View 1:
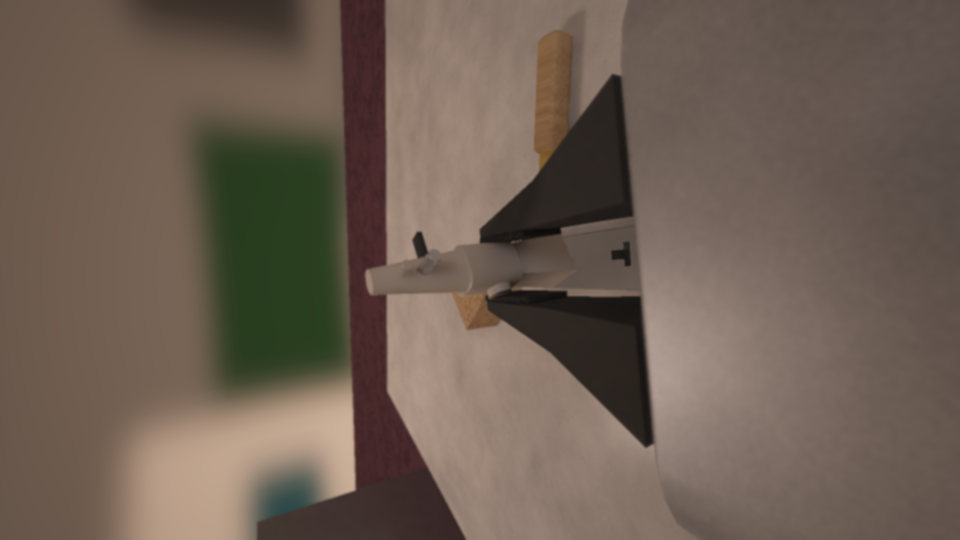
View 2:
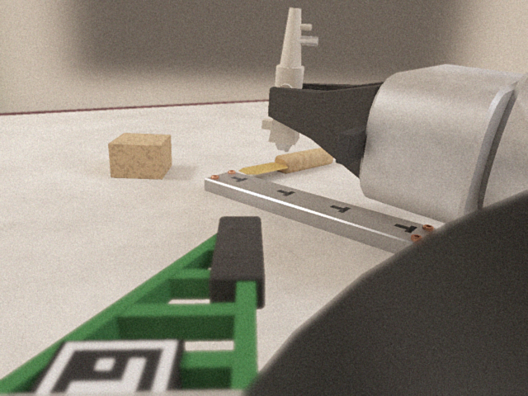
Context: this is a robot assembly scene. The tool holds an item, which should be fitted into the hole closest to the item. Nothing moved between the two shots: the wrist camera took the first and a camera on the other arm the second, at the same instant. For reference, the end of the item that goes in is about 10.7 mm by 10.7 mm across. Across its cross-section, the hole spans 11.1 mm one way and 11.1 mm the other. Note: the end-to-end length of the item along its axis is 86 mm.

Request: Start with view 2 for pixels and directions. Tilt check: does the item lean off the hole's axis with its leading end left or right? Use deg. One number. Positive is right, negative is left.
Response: -1.5
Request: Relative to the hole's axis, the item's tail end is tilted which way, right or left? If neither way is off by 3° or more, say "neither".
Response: neither
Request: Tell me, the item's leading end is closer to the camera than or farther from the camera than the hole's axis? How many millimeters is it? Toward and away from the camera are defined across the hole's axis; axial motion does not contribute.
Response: Farther, 2 mm
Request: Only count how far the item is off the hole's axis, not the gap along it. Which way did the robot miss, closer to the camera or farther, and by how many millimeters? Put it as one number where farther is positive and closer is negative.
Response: +2 mm
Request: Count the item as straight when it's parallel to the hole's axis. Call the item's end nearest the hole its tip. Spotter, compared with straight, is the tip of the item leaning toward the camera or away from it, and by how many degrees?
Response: Away from the camera, 3.8°
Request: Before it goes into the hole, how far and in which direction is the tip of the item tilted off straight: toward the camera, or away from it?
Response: 3.8° away from the camera
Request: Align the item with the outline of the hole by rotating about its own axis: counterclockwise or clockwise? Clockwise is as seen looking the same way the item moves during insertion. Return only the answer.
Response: Clockwise
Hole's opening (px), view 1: (620, 254)
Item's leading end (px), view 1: (567, 258)
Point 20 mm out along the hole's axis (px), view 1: (588, 256)
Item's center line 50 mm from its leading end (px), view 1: (467, 270)
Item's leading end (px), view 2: (283, 150)
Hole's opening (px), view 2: (284, 192)
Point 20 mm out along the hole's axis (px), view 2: (286, 163)
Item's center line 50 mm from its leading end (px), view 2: (290, 72)
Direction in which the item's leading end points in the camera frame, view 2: [-0.06, 0.91, 0.41]
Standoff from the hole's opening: 29 mm
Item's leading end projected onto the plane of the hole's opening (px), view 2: (281, 191)
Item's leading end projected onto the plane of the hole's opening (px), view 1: (615, 255)
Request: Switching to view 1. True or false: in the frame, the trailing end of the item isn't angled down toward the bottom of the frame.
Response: False
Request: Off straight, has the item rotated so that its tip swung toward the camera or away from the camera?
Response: Away from the camera
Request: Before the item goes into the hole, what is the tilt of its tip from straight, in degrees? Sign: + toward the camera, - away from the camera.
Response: -3.4°
